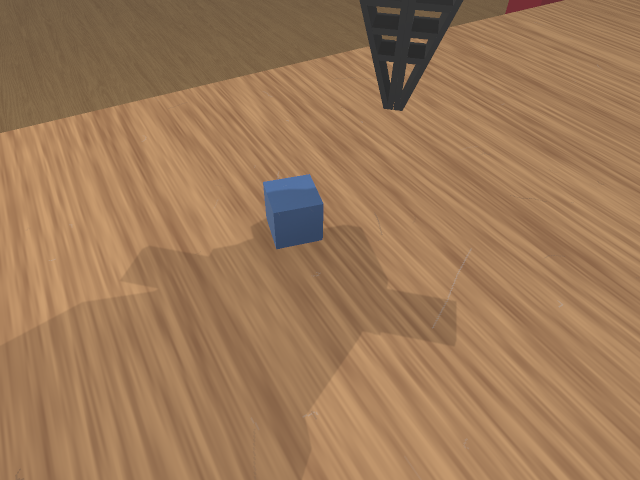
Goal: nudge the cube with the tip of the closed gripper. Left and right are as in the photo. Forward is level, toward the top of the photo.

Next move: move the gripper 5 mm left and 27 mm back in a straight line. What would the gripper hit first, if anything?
Nothing
